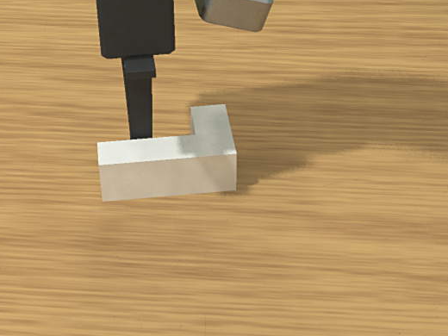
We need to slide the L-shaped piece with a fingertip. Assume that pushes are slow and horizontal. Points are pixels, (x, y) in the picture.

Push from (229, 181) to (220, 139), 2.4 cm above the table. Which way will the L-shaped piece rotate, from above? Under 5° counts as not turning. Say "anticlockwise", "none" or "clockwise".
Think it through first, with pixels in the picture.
In the picture, it goes mostly up.
The center of mass is at (178, 158). Projected to the push's height, it's at (178, 149).
The push's line passes right of the center of mass.
Pushing up, right of the center of mass, turns it counterclockwise.
Answer: anticlockwise
